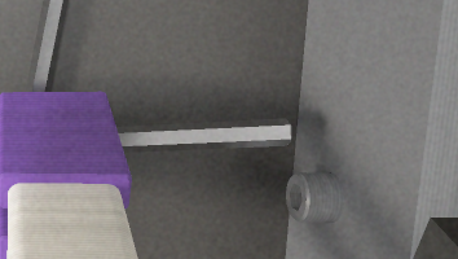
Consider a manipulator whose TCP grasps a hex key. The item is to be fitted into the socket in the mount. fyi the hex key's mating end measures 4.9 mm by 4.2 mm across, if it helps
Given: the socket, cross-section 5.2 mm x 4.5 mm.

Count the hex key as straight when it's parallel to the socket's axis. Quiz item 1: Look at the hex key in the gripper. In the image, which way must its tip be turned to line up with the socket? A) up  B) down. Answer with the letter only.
B
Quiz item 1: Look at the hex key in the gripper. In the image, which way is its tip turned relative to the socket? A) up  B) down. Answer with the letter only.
A
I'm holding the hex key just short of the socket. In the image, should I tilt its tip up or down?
Down
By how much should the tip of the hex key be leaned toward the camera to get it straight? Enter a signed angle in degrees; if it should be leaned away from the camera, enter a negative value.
-6°
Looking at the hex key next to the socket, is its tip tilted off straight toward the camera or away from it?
Its tip is tilted off toward the camera.
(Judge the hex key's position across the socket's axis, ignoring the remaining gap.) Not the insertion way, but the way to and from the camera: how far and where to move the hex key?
2.3 mm farther from the camera
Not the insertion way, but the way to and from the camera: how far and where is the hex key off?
2.3 mm too close to the camera
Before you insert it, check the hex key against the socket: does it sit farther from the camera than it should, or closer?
Closer
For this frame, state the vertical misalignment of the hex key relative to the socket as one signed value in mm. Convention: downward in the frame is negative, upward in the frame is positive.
+11.6 mm
